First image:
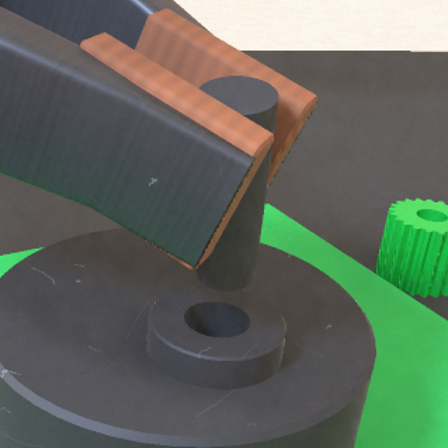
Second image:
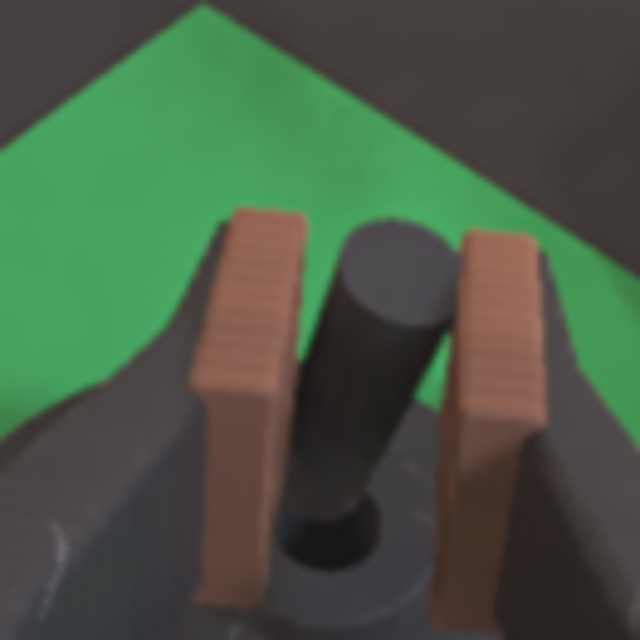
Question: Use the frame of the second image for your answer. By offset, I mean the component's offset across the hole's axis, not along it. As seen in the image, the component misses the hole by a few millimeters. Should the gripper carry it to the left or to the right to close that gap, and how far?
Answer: To the right, 2 mm
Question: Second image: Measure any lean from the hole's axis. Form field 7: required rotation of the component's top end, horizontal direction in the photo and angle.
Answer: Left, 12°
